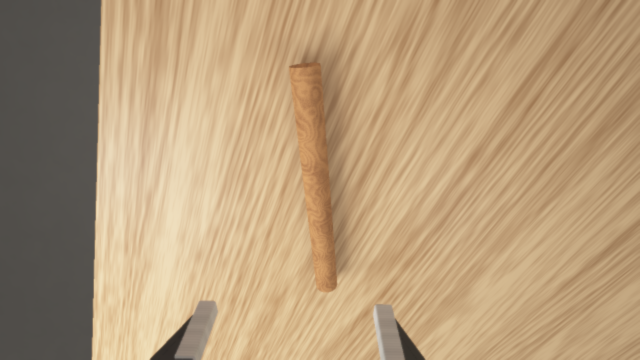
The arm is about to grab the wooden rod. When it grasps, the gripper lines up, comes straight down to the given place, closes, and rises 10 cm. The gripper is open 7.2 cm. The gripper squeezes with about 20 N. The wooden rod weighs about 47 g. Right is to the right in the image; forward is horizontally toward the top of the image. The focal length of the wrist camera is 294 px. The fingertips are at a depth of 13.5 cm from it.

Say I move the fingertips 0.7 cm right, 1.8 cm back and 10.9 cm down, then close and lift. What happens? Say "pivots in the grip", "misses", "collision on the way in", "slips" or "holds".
misses

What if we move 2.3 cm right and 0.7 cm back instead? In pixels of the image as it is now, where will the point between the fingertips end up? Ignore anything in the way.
(345, 318)

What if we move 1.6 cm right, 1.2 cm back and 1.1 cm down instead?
(328, 305)

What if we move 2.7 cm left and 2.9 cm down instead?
(249, 261)

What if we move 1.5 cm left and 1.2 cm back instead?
(264, 323)

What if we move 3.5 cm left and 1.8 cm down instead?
(231, 277)

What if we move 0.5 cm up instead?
(294, 318)

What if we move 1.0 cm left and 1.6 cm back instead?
(276, 329)

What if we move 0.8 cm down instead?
(296, 293)
